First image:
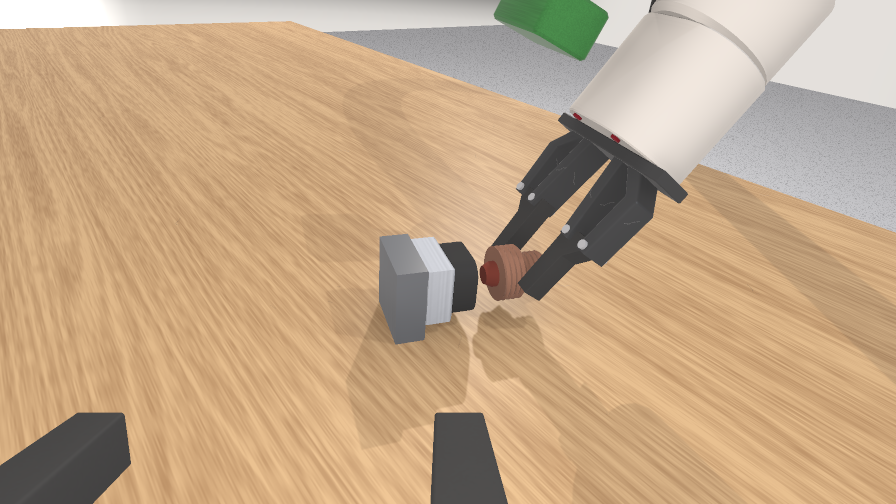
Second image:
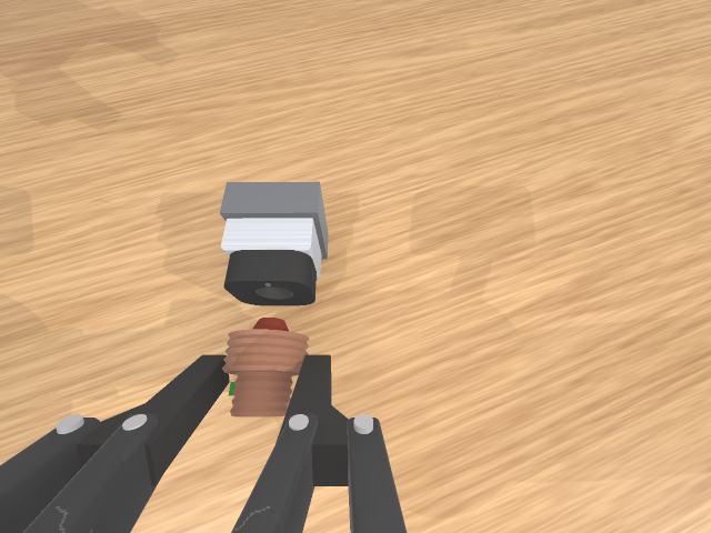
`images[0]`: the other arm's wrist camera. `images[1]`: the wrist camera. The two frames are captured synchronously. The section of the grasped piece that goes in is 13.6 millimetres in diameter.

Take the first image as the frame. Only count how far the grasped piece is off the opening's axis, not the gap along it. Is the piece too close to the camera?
No.

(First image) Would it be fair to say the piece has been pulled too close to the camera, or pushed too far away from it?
pushed

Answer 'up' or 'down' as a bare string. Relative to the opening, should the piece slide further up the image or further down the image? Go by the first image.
up
